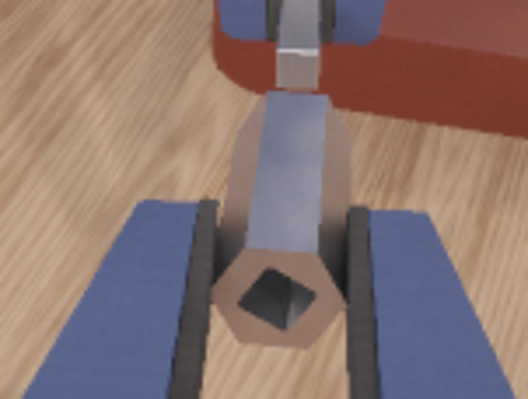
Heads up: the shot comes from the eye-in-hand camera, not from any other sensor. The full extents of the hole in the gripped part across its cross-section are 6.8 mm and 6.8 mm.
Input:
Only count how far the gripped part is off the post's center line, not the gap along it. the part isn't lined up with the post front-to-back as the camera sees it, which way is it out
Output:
back, away from the camera

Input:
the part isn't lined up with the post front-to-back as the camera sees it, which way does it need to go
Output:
forward, toward the camera

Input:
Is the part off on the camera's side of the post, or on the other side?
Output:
the other side

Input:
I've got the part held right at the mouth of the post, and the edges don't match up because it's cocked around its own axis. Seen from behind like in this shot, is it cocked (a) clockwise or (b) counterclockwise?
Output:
a

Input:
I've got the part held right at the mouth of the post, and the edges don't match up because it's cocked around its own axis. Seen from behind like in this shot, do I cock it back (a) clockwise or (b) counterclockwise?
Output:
b

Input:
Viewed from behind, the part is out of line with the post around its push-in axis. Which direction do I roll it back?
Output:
Counterclockwise

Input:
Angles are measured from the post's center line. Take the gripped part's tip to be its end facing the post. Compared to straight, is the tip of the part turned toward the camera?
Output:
Yes

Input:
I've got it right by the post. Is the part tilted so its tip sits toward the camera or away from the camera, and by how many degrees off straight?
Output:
Tip toward the camera, 2°

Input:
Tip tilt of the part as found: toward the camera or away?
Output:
As found, the tip is tilted 2° toward the camera.
